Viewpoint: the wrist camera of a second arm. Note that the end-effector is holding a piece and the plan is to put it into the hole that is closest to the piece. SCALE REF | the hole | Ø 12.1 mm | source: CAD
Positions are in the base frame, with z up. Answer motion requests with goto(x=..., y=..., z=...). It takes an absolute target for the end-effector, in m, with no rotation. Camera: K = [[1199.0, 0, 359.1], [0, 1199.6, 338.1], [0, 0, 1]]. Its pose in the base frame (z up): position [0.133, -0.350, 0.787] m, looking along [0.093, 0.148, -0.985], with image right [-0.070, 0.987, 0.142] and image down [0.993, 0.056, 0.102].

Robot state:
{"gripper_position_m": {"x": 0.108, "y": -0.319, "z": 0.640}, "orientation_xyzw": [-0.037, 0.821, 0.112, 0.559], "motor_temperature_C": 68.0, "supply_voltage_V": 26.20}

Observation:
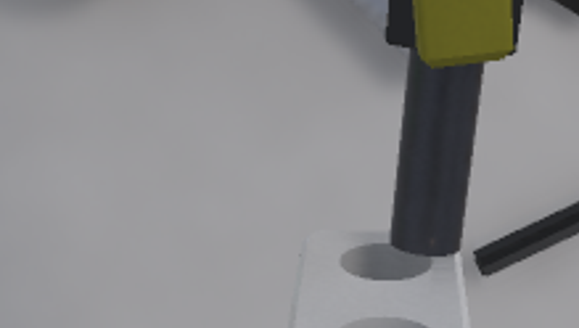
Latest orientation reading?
[-0.037, 0.821, 0.112, 0.559]

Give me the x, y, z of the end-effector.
{"x": 0.108, "y": -0.319, "z": 0.640}
